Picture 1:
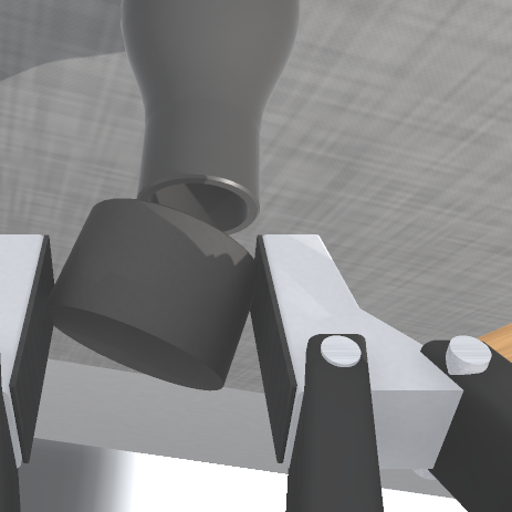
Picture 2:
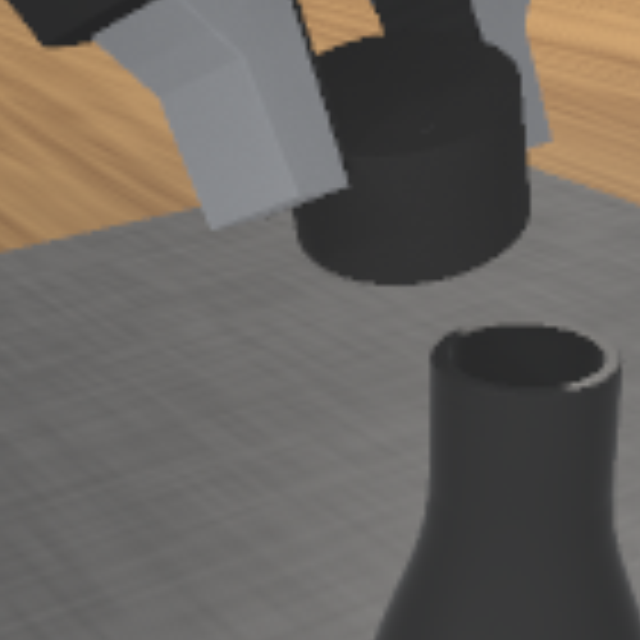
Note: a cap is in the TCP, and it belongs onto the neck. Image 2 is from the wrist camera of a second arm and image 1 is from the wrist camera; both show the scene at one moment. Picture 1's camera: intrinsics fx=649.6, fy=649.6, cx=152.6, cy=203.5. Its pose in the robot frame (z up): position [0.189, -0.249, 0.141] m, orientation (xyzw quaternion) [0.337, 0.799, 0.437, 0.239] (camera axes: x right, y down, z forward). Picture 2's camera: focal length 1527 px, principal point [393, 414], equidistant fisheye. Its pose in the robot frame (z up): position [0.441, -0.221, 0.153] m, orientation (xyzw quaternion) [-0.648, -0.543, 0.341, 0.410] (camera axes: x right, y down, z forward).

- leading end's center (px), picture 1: [174, 247]
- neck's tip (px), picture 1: [197, 210]
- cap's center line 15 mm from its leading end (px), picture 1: [139, 330]
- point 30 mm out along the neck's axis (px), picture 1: [188, 359]
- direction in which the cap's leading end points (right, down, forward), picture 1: [0.37, -0.84, 0.40]
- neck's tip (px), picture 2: [526, 354]
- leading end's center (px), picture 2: [413, 215]
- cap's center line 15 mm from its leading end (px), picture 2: [399, 112]
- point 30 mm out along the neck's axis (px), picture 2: [535, 121]
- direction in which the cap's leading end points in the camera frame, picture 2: [0.12, 0.74, 0.66]
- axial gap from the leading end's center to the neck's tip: 16 mm
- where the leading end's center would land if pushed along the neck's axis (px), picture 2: [412, 333]
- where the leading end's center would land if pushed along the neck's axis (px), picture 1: [180, 165]

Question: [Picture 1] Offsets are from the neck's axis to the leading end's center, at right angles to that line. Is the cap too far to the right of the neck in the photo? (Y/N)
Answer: N

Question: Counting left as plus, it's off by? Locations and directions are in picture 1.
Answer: 4 mm

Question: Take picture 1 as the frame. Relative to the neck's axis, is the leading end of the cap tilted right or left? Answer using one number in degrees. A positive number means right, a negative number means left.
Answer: 17

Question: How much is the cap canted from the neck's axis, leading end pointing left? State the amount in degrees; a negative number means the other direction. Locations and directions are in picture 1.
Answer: -17

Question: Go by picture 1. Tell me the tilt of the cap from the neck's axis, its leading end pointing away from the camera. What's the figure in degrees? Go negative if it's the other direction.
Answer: -4

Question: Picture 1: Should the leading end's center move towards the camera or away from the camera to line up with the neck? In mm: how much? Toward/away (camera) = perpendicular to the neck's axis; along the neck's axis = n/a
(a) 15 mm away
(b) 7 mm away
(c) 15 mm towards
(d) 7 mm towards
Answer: a

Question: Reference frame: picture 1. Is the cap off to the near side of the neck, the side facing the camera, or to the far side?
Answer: near

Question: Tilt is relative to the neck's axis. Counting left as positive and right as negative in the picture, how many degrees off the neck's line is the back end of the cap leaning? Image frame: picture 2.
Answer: 6°

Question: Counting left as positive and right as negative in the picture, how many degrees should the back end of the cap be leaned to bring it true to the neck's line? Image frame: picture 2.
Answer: -6°
